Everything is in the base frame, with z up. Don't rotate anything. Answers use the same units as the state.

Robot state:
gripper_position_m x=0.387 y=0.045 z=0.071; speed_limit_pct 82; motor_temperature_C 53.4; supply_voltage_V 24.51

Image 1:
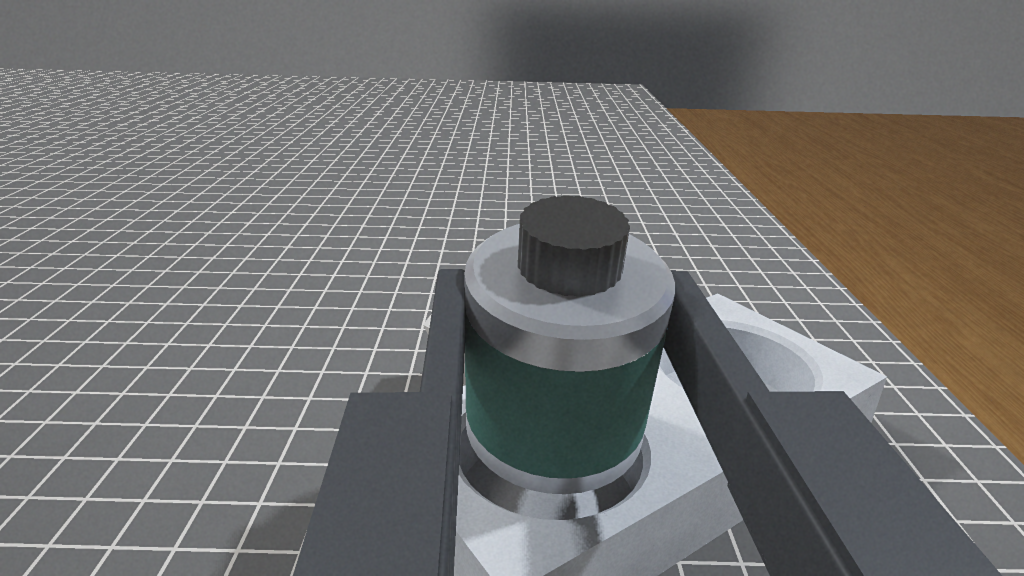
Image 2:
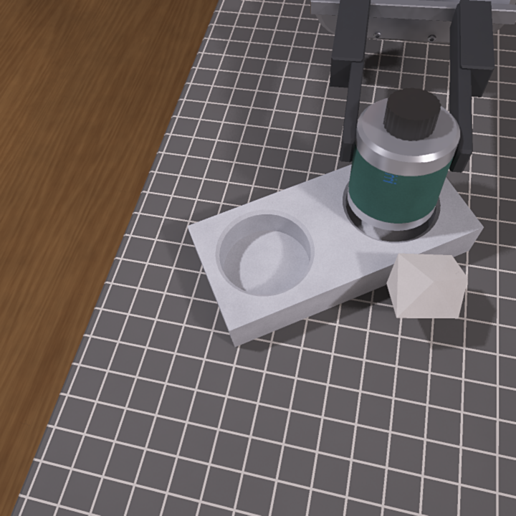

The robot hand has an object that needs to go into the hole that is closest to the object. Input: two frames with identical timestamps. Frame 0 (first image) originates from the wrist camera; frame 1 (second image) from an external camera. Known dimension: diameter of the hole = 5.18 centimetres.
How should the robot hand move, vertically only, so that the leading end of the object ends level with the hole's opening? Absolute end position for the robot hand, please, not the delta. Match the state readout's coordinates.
x=0.387 y=0.045 z=0.067
